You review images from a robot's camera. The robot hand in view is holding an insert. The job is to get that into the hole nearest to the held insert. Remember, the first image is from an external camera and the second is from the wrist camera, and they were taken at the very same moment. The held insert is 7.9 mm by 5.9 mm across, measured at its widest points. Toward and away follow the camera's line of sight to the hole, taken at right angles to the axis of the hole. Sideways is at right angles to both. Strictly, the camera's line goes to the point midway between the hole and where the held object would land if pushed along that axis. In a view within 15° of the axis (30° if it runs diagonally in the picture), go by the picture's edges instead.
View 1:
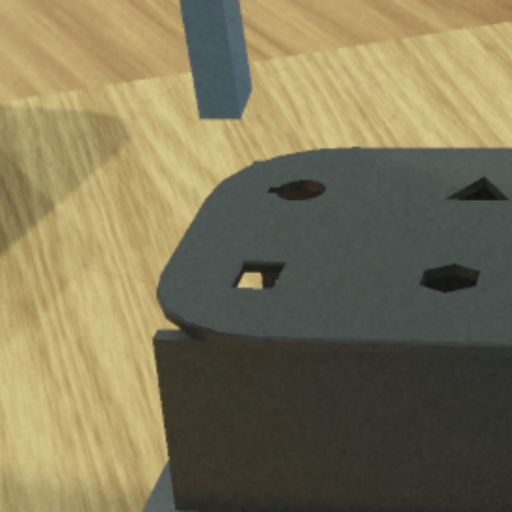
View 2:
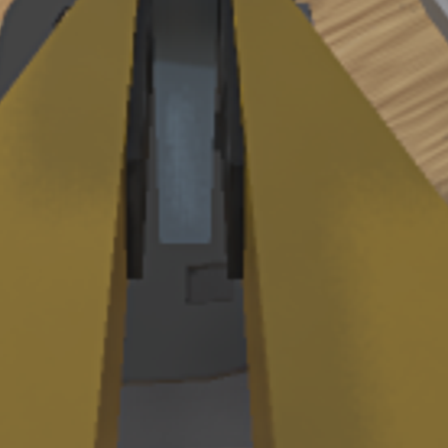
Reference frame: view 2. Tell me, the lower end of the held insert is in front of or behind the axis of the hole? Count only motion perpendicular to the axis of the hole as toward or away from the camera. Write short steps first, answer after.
View 2: tip at (185, 225), hole at (210, 282)
View 1: tip at (226, 105), hole at (257, 274)
Let g be the gap along the axis, d the offset away from view 2's camera, and s the offset to the right in view 2
s ≈ -0.7 mm
In view 2 it looks 8.8 mm out along the axis: 0.4 g + 0.91 d = 8.8
In view 1 it looks 23.6 mm out along the axis: 0.9 g + 0.04 d - 0.43 s = 23.6
Solving: g = 26.0 mm, d = -1.7 mm
Answer: In front

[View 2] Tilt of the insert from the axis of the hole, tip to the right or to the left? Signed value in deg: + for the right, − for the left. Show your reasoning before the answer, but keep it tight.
Tip at (185, 225)
50 mm back along its center line: (185, 46)
If it were straight, that would be at (119, 50)
The difference has a component of 62.8 px to the right
At about 7.77 px/mm, that's 62.8 / 7.77 = 8.1 mm
Its upper end leans asin(8.1 / 50) = 9° that way, so its tip points to the left
Answer: -9

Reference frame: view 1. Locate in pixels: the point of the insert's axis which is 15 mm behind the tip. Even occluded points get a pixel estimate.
(211, 9)

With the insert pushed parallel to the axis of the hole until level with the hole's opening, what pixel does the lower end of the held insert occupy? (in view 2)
(210, 294)

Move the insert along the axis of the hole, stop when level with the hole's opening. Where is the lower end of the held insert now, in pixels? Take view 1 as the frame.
(244, 274)
